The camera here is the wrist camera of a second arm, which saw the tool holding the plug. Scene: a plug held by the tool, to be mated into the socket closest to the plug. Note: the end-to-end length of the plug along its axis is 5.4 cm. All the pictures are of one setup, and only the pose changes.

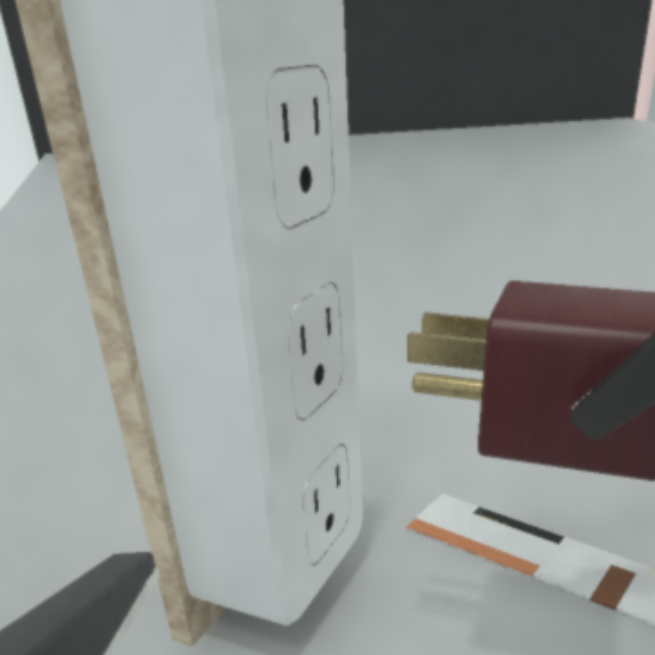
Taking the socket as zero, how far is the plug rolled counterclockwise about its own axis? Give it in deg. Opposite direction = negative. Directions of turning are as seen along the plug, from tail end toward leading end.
0

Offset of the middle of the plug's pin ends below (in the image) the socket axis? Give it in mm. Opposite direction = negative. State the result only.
-1.7

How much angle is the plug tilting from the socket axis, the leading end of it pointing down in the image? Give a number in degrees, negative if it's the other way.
2

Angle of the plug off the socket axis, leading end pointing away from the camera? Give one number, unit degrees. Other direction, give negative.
-5
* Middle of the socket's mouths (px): [317, 351]

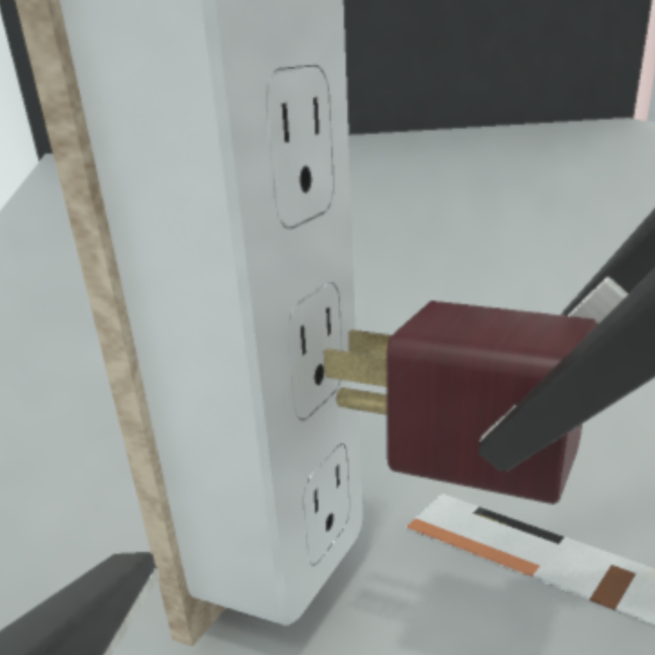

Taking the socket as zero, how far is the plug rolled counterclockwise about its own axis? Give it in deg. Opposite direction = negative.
-1

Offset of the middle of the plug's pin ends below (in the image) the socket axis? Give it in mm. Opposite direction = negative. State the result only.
4.3

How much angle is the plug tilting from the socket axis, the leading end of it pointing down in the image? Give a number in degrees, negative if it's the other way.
0

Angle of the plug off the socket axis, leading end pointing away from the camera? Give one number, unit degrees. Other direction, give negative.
0
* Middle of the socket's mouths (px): [317, 351]

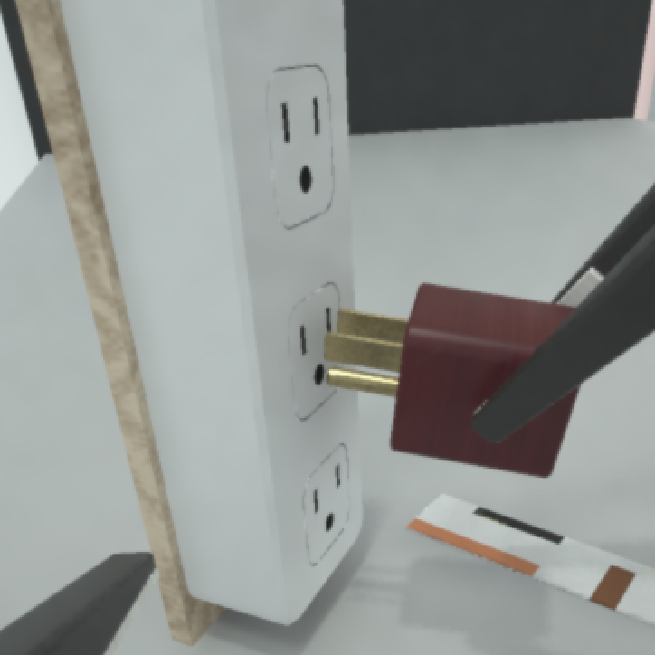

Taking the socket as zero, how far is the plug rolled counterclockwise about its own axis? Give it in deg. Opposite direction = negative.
3

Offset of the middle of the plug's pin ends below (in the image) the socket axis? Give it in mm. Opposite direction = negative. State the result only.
0.0

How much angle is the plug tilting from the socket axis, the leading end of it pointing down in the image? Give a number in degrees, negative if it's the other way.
-1

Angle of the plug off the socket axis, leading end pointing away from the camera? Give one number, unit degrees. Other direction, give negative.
-16
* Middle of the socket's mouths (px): [317, 351]

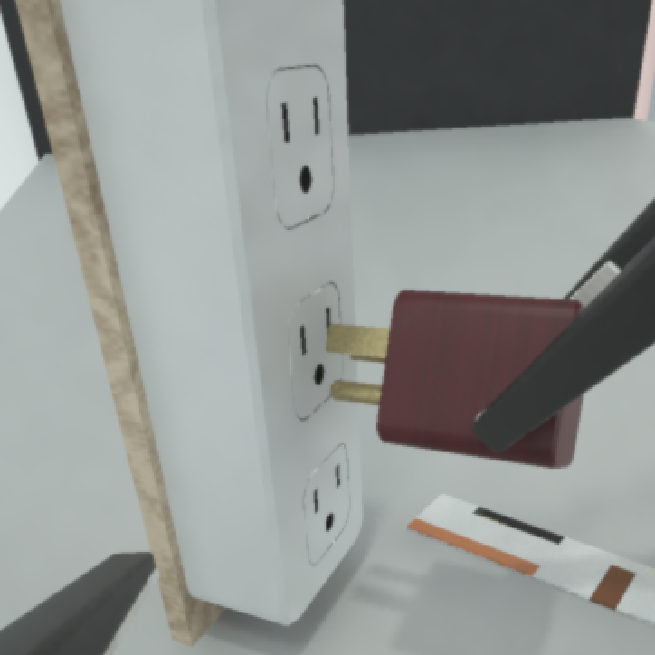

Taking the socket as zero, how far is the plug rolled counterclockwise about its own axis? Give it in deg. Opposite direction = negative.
-29

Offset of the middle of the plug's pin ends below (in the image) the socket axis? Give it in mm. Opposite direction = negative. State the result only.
2.3

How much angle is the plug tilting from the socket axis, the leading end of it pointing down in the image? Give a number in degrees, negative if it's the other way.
2

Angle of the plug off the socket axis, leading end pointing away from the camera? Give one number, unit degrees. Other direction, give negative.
2
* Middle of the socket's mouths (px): [317, 351]

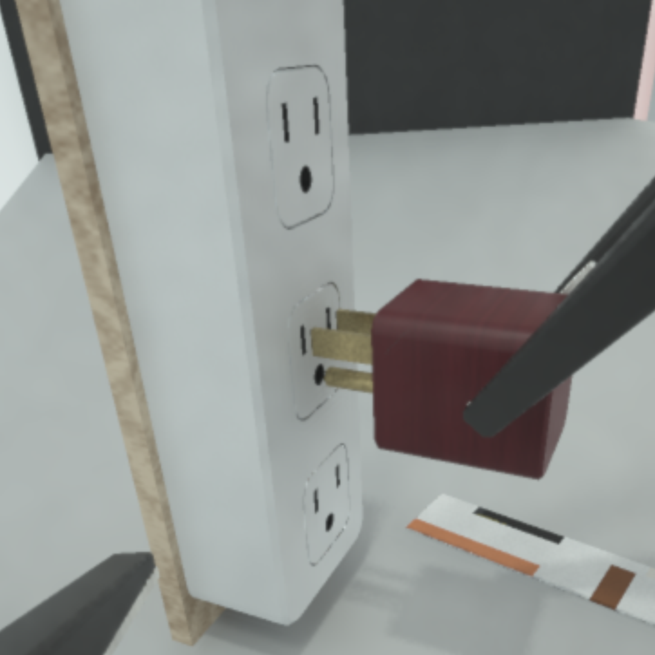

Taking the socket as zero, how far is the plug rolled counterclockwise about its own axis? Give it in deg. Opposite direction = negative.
0

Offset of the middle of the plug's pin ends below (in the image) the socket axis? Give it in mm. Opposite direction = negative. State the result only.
0.0

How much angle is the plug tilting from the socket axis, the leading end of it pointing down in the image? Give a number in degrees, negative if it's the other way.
0

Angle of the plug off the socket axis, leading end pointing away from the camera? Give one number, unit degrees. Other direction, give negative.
0
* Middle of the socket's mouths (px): [317, 351]

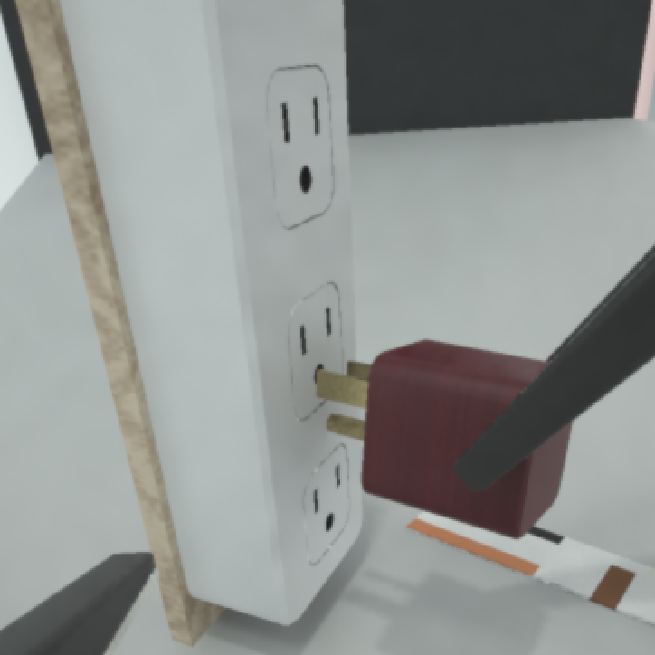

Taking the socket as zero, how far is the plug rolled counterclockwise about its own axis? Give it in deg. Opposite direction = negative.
-12

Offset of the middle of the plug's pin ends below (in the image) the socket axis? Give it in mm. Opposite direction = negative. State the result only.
10.4

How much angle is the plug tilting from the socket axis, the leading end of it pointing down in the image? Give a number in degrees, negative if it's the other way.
-3

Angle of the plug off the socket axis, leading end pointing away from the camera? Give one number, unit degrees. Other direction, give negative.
7
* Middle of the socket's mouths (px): [317, 351]

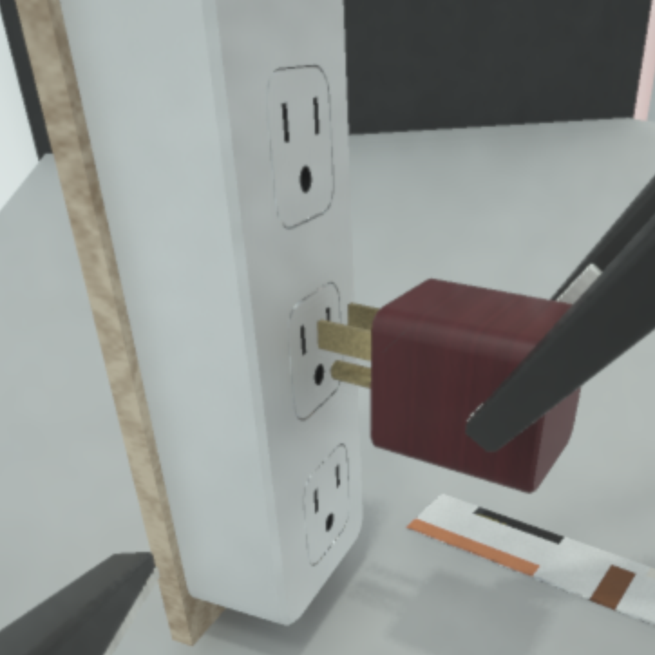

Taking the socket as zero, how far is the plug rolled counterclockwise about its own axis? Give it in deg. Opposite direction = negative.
0

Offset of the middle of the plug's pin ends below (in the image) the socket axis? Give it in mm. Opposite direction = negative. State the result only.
-1.8

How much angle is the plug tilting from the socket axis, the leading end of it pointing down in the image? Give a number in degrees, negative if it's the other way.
-5

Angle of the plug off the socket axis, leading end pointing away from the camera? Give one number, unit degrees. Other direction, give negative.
5
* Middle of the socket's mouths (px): [317, 351]

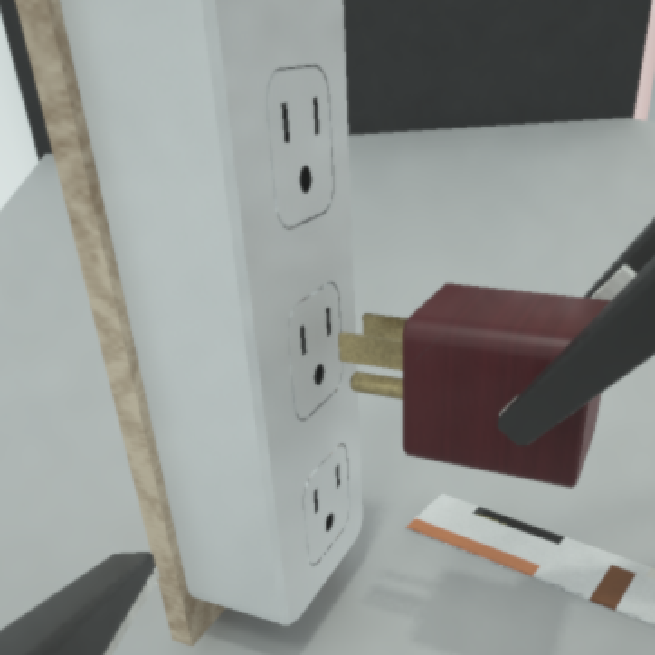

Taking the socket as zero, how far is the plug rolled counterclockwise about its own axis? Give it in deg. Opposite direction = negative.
0

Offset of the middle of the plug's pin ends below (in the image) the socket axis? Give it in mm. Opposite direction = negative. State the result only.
0.2

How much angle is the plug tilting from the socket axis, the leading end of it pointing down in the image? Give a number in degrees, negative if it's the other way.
0

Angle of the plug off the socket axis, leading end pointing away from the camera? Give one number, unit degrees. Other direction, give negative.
0
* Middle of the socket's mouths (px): [317, 351]
